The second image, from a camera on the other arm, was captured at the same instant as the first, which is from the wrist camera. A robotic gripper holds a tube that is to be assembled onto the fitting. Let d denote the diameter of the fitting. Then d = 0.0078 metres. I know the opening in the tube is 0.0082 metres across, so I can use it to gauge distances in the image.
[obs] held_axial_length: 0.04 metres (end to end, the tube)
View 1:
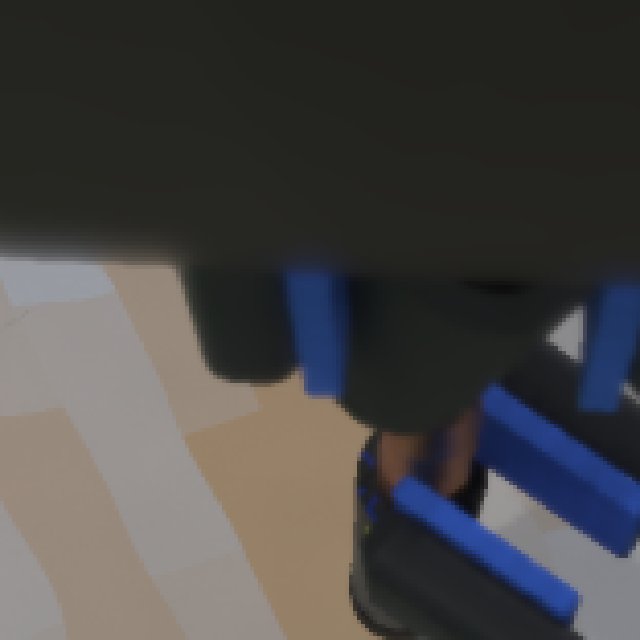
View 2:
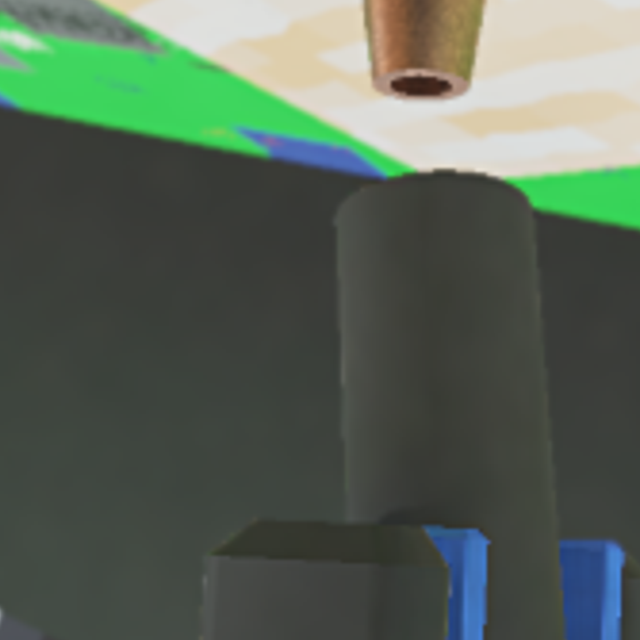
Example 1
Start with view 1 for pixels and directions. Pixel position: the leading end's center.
(403, 347)

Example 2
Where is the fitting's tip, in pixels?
(437, 388)

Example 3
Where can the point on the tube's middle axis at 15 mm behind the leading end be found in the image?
(432, 306)

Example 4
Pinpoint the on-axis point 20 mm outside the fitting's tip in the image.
(454, 290)

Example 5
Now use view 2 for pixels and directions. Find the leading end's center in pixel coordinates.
(434, 210)

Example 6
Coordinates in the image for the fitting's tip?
(421, 86)

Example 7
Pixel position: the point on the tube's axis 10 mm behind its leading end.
(442, 361)

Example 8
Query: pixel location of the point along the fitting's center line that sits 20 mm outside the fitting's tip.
(410, 408)

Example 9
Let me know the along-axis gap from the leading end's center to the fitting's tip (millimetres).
7.1

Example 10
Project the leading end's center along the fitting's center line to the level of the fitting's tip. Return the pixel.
(437, 100)

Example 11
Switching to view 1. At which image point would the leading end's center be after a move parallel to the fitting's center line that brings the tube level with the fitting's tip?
(400, 380)

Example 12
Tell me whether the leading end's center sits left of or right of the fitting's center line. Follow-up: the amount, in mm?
2.8 mm left

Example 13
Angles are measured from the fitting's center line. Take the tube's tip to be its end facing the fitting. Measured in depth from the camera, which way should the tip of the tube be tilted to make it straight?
Toward the camera

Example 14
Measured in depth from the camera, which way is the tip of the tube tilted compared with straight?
Away from the camera
